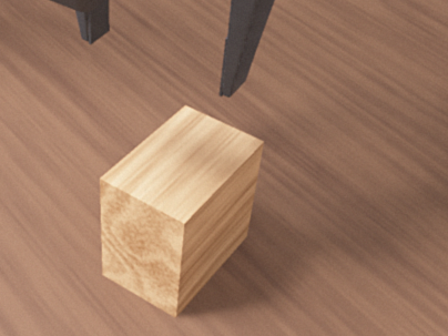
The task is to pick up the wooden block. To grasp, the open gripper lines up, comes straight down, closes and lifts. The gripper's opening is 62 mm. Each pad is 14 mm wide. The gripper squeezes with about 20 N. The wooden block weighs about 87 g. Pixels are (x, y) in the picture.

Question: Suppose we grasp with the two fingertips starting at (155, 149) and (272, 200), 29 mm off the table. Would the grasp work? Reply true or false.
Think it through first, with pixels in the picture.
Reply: Way in: clear.
The fingers overlap it by 30 mm from their tips.
Width at the pads: 40 mm
Once gripped, the pads press on it head-on.
Weight: about 87 g
Center of mass: (180, 210), 28 mm horizontally from the middle of where it's gripped
The pads can hold that.
Answer: true
